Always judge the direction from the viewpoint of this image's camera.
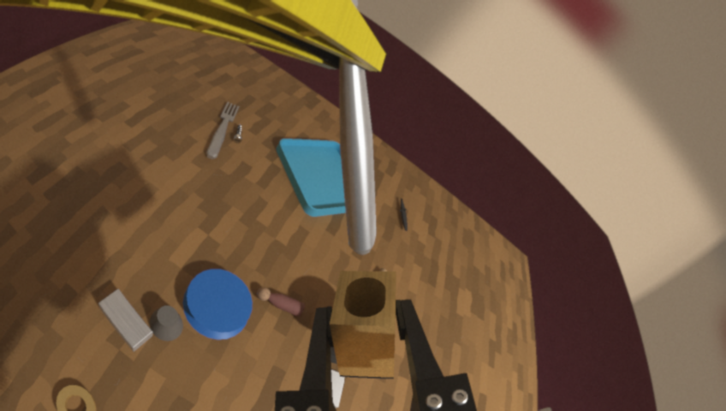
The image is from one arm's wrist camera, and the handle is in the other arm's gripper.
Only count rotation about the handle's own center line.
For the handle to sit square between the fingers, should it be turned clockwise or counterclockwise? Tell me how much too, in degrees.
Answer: Clockwise, 30 degrees

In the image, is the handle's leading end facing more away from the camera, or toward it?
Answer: Away

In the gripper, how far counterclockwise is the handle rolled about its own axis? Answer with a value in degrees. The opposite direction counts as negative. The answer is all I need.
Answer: 30
